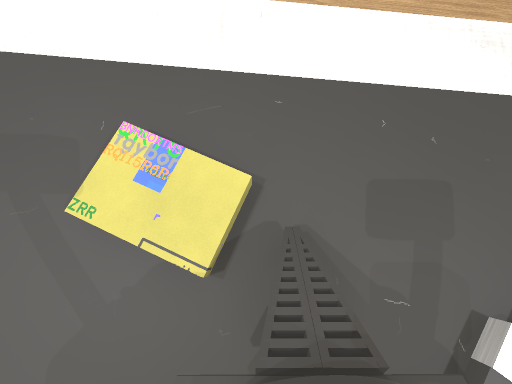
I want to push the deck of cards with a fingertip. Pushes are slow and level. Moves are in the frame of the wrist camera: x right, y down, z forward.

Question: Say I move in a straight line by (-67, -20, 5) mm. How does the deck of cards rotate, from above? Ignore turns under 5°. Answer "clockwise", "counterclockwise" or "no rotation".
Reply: no rotation

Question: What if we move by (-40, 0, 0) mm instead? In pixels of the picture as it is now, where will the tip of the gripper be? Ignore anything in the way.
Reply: (223, 236)

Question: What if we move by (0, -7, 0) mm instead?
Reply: (290, 224)

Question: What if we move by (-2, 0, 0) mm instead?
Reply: (287, 236)
